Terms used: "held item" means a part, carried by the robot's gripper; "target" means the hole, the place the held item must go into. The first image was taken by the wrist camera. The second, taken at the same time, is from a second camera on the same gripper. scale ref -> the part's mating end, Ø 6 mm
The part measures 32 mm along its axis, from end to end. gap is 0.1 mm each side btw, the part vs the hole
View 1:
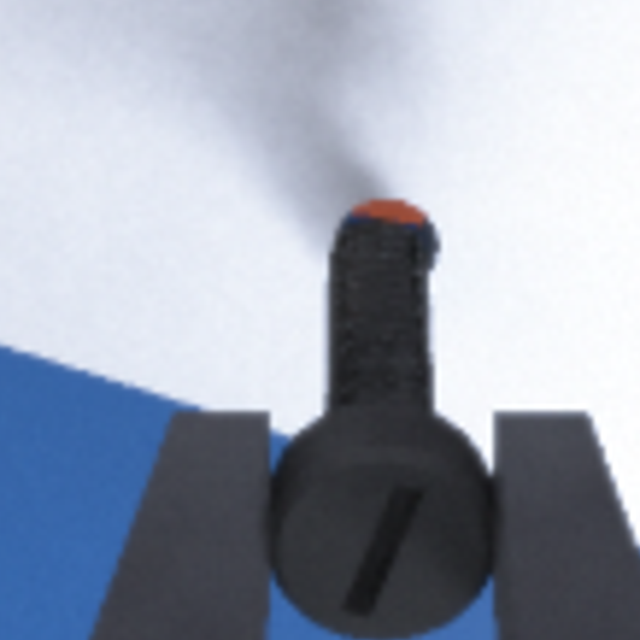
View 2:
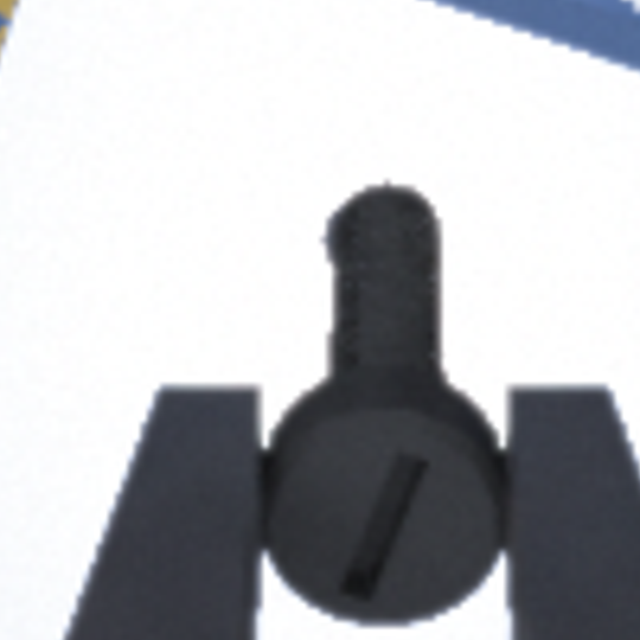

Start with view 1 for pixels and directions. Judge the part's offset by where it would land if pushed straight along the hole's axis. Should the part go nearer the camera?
Yes
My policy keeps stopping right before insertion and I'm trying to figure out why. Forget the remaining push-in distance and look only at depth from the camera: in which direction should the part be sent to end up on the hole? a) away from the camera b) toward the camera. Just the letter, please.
b
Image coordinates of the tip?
(377, 261)
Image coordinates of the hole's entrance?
(386, 246)
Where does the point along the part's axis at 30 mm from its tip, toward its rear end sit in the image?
(381, 533)
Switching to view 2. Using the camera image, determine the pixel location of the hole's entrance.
(378, 240)
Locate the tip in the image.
(388, 227)
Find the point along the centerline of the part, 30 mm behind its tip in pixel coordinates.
(383, 508)
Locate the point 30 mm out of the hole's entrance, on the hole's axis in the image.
(377, 530)
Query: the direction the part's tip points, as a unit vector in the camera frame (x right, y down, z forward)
[0.01, -0.41, 0.91]
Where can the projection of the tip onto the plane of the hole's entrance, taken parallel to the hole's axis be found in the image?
(388, 226)
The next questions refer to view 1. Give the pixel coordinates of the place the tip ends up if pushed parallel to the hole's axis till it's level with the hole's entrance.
(377, 259)
